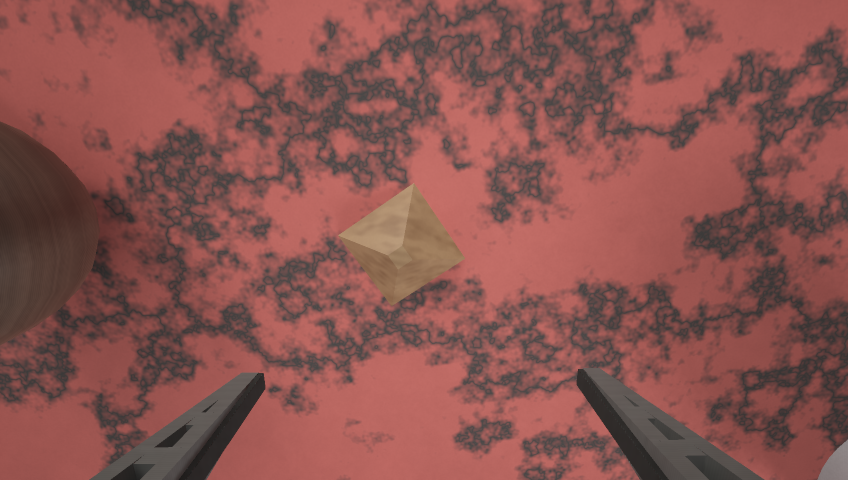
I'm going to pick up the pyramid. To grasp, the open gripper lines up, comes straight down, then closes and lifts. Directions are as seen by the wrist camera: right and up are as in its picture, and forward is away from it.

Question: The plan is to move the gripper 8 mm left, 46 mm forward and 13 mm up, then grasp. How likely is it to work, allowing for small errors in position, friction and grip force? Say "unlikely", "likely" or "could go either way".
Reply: unlikely

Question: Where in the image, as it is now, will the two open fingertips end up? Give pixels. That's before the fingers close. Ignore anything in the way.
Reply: (301, 297) and (503, 295)

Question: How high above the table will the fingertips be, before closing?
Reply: 8 mm
